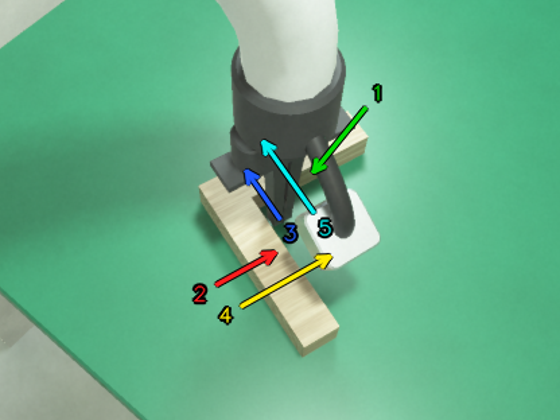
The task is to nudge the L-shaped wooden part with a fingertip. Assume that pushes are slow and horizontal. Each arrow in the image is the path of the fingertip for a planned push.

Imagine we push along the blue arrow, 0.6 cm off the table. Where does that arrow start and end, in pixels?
From [279, 218] to [246, 171]

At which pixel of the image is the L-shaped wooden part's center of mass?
[280, 216]

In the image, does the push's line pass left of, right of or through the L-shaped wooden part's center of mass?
Through it

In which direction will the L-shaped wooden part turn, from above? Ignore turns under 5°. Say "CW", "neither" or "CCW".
neither
